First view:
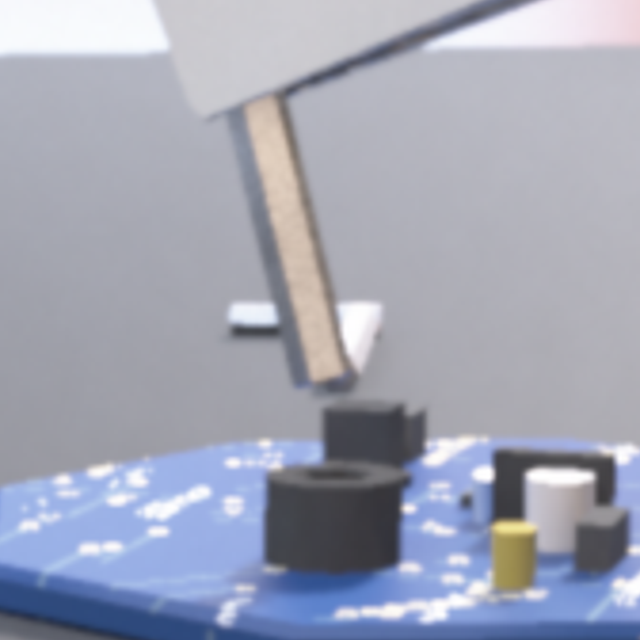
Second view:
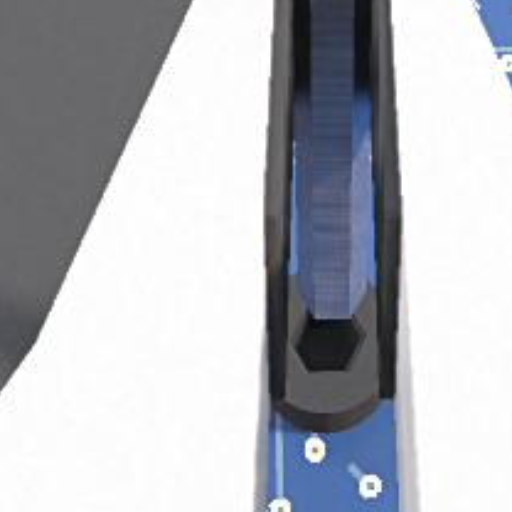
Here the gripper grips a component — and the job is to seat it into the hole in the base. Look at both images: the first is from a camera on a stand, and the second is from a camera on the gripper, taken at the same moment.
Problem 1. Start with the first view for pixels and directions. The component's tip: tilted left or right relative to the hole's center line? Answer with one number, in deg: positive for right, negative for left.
14.5
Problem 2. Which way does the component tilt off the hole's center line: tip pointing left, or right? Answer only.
Right
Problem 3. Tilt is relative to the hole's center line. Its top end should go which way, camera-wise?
Toward the camera.
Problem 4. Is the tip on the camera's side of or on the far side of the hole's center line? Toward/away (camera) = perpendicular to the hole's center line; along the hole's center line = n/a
Far side
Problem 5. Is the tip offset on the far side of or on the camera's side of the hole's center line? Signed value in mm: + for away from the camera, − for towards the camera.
0.9
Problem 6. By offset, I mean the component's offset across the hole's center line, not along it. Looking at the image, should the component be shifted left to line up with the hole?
No
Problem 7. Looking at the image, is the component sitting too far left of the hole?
Yes
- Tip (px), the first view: (324, 381)
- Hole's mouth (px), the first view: (333, 473)
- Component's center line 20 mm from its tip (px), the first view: (262, 130)
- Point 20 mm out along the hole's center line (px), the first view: (337, 217)
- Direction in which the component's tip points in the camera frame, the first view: [0.25, 0.96, 0.13]
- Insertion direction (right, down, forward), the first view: [0.02, 0.97, 0.25]
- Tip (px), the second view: (332, 294)
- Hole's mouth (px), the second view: (325, 337)
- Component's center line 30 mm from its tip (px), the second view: (332, 11)
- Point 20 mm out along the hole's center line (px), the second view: (324, 252)
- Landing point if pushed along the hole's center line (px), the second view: (332, 322)
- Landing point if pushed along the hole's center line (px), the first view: (322, 471)
